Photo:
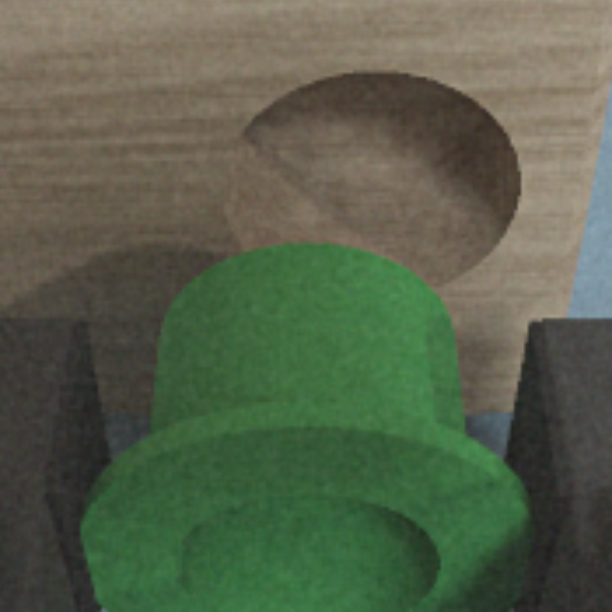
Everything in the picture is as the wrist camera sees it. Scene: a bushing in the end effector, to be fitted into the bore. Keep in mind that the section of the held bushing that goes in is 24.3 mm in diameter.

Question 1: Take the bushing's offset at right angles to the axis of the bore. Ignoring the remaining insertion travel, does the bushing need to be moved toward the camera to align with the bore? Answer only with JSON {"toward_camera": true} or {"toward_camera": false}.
{"toward_camera": true}

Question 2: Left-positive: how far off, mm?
5.6 mm

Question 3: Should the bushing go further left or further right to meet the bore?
right

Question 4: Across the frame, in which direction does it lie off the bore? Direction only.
left
